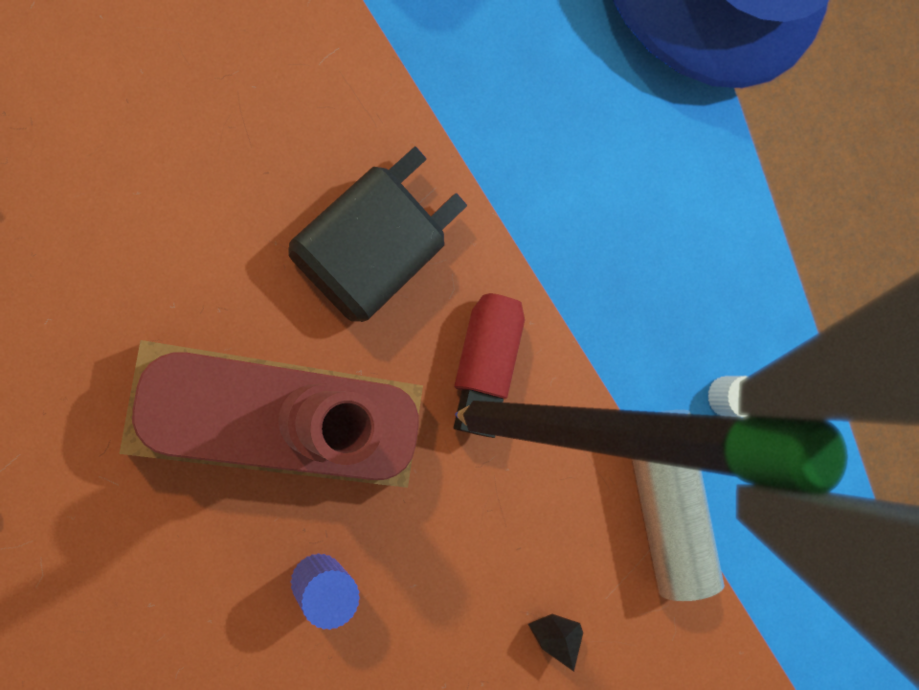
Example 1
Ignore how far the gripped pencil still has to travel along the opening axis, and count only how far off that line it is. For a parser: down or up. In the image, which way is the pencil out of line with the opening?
up
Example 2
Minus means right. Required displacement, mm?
25.7 mm
